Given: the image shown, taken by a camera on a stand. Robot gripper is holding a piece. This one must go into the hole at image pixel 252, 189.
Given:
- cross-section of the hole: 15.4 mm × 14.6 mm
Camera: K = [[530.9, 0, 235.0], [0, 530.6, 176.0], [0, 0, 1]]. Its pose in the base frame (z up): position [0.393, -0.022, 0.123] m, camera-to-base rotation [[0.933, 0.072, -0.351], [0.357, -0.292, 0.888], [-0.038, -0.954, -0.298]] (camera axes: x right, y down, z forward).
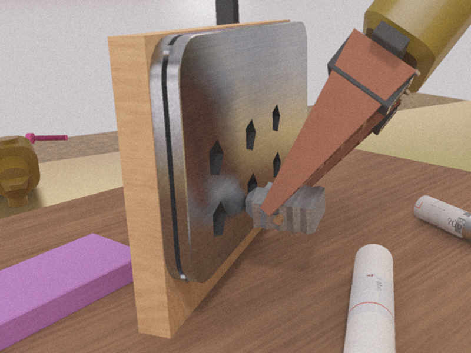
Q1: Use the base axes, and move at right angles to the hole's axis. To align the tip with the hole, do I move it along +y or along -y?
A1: +y

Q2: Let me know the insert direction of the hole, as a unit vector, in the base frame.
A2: [-1.00, 0.00, 0.00]

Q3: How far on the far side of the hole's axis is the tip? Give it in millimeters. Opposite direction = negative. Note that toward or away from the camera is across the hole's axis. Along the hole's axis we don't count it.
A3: -6.7

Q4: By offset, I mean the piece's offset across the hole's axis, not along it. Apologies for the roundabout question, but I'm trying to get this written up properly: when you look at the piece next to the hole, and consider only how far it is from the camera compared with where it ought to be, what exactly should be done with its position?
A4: Move it farther from the camera

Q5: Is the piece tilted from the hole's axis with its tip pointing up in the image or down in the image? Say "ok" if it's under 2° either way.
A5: ok

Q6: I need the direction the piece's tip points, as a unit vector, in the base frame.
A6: [-1.00, 0.00, 0.00]

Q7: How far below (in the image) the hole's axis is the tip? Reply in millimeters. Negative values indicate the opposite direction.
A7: 6.8

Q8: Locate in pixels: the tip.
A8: (248,202)

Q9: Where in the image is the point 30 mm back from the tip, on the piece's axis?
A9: (310,208)

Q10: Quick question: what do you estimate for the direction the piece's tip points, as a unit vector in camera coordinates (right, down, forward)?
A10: [-0.93, -0.07, 0.35]

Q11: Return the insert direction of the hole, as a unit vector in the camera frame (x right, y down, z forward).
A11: [-0.93, -0.07, 0.35]

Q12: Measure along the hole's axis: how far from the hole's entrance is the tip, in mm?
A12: 0.8 mm

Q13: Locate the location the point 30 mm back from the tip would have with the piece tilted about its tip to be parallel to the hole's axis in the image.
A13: (310,208)

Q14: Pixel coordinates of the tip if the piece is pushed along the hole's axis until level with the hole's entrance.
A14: (246,202)
